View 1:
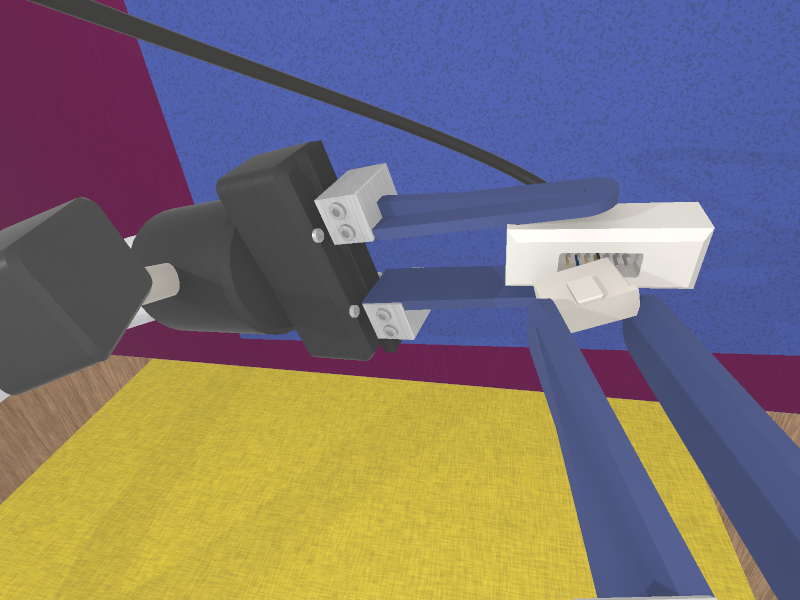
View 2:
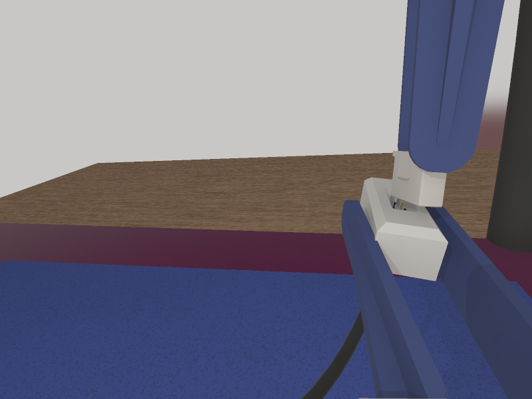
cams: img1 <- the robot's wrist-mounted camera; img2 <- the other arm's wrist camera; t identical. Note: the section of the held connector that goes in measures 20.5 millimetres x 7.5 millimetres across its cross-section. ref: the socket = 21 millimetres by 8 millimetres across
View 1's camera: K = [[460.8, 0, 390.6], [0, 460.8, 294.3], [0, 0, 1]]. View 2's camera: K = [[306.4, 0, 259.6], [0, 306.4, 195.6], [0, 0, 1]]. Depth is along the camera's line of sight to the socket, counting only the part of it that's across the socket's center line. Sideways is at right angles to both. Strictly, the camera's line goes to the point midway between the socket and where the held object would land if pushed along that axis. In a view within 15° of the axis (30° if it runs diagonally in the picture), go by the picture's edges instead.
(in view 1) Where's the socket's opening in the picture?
x=598, y=265

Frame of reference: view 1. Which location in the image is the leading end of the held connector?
x=571, y=278

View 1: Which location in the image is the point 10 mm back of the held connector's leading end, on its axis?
x=584, y=299

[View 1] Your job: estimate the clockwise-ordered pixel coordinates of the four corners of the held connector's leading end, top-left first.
x=531, y=278, x=608, y=256, x=611, y=278, x=536, y=299

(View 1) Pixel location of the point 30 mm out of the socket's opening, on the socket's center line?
x=618, y=344

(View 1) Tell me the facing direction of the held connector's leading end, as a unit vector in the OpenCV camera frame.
[-0.01, -0.57, 0.82]

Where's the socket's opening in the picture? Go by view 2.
x=399, y=199

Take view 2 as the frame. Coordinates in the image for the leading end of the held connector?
x=413, y=201

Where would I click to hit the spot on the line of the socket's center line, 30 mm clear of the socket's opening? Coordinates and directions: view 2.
x=420, y=113

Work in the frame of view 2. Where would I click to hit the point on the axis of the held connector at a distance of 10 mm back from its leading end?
x=417, y=171

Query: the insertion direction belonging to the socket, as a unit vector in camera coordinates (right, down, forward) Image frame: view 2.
[-0.05, 0.93, 0.37]

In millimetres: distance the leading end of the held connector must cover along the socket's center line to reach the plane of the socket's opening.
2.4 mm

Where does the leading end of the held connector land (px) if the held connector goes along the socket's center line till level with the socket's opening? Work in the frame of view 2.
x=412, y=207

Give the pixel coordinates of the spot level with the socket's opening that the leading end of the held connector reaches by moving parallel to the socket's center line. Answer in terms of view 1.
x=570, y=273

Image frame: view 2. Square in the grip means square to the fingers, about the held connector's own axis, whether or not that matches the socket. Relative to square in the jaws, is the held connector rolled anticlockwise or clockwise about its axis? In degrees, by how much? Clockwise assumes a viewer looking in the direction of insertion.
18.0° anticlockwise

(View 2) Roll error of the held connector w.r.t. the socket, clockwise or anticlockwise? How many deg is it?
13.3° anticlockwise

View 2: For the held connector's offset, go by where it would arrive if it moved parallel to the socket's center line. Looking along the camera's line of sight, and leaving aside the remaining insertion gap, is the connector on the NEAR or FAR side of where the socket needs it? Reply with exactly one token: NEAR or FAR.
NEAR

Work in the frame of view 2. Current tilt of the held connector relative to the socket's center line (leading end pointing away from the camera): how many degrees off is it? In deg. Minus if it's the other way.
-10.8

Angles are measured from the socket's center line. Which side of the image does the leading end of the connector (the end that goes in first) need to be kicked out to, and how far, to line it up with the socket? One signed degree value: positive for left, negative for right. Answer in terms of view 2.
6.7°

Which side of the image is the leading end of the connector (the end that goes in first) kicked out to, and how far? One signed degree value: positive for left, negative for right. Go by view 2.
-6.7°

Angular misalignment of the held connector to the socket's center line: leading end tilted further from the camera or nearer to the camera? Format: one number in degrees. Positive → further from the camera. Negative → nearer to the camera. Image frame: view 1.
0.4
